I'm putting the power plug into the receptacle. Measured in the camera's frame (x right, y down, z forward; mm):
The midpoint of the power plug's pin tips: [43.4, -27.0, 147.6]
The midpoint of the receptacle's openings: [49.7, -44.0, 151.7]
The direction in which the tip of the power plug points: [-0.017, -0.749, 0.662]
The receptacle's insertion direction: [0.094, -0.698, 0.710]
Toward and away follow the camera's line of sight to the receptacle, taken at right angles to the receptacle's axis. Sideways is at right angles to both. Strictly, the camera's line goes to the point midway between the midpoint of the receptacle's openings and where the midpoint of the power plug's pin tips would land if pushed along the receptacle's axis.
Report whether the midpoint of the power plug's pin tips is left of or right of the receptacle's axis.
left
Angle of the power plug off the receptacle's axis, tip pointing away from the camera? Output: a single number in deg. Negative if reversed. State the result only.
-6
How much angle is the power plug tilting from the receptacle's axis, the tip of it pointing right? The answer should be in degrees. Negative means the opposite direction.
-4
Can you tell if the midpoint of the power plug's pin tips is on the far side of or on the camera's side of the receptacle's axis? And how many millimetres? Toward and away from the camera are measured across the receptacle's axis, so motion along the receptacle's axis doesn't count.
far side, 7 mm
